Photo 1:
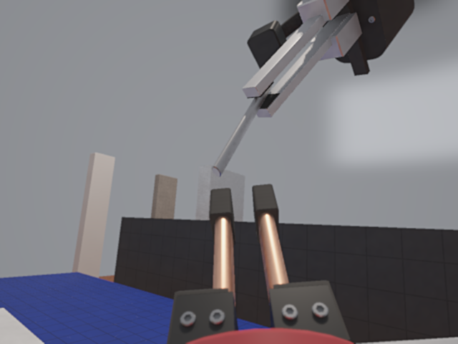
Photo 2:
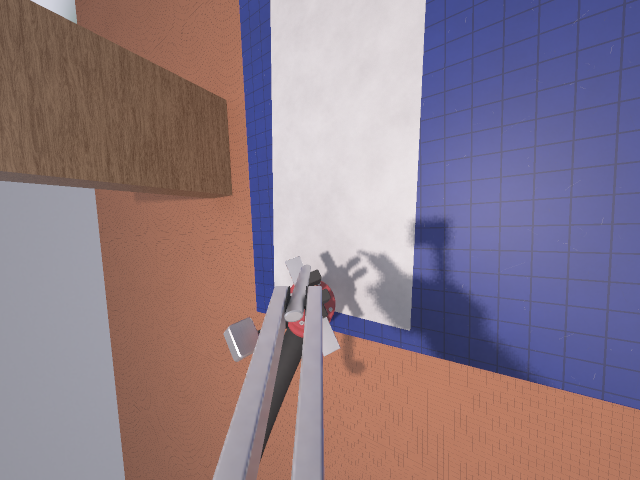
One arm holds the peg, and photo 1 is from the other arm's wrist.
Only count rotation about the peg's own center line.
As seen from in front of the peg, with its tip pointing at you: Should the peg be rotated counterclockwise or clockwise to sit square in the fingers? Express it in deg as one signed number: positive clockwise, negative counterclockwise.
-15

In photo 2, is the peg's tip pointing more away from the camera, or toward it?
Away
